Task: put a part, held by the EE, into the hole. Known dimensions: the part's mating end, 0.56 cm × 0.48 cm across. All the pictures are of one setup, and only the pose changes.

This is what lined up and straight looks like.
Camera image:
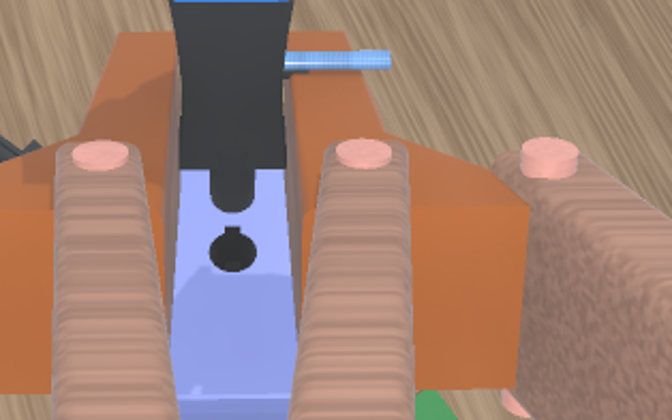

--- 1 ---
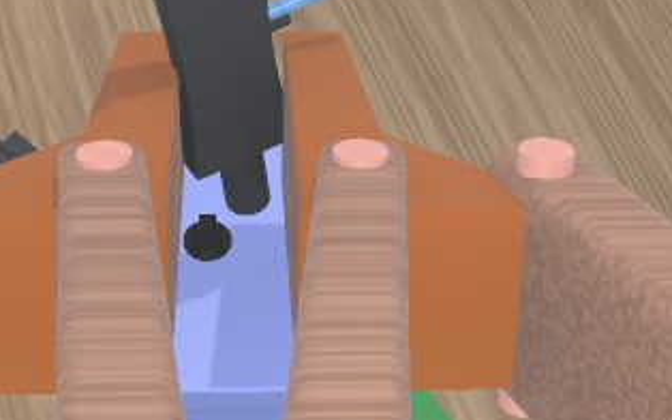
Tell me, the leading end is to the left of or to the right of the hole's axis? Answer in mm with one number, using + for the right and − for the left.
+4
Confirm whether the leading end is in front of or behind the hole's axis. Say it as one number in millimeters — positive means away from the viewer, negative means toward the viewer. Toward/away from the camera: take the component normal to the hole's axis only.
+1
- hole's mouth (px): (207,240)
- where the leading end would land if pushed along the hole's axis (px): (248,235)
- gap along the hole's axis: 7 mm

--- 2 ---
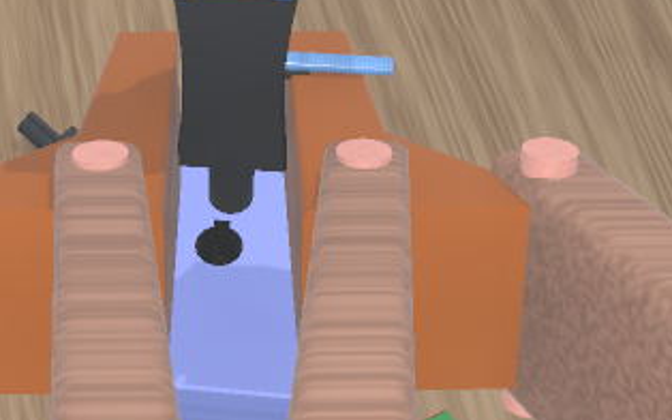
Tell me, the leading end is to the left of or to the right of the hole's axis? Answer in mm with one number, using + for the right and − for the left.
+1
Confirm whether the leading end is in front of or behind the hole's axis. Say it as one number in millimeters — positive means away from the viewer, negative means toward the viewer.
-1
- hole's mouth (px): (219,245)
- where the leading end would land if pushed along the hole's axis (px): (230,251)
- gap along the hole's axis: 10 mm

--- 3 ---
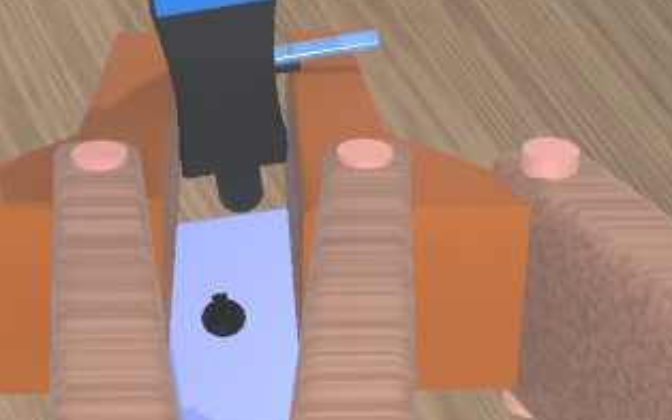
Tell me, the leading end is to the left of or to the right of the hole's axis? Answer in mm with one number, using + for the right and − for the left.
+2
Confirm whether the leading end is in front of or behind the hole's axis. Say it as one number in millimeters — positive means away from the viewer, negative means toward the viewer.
-1
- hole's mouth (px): (223,317)
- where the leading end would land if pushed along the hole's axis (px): (240,325)
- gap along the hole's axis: 27 mm

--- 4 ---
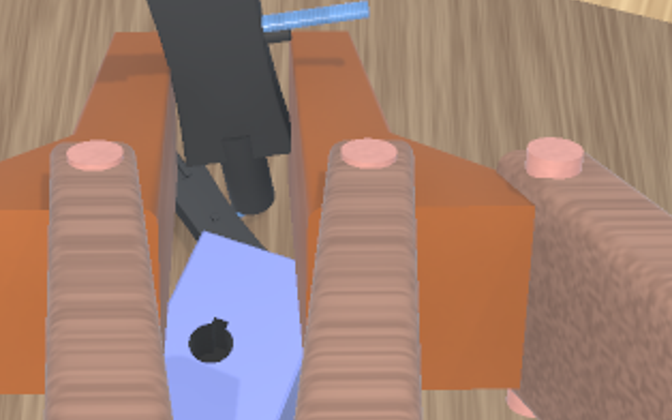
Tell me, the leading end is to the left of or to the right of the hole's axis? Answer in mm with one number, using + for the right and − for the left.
+5
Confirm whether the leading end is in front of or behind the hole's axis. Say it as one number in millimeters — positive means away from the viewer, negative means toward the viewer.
+1
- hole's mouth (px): (211,343)
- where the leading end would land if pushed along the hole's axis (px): (252,336)
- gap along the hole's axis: 29 mm

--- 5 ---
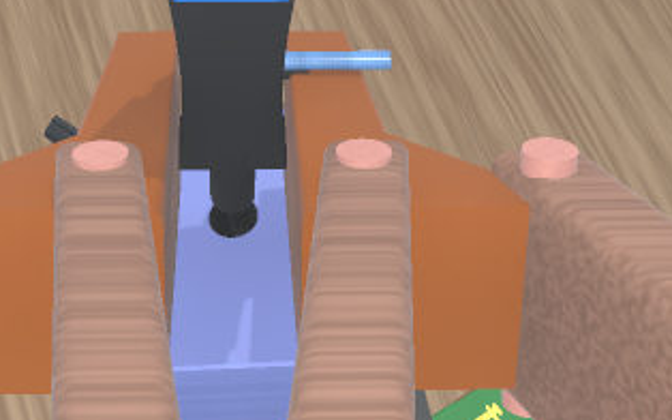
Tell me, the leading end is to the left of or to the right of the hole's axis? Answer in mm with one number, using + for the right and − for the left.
0
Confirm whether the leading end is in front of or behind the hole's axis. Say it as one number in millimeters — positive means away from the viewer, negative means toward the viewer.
+1
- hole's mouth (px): (233,216)
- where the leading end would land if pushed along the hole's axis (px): (234,206)
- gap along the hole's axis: 2 mm
